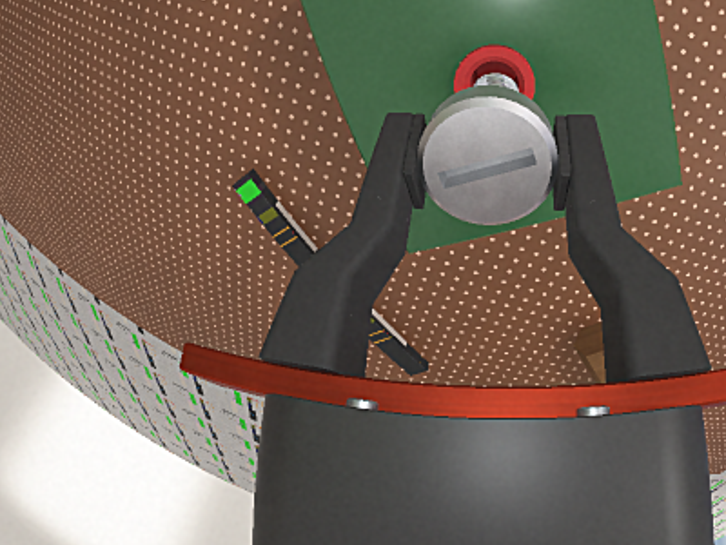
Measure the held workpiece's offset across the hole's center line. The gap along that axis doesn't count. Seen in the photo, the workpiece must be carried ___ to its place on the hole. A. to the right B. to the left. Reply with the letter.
B
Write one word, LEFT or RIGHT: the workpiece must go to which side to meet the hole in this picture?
LEFT
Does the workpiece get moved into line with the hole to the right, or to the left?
left
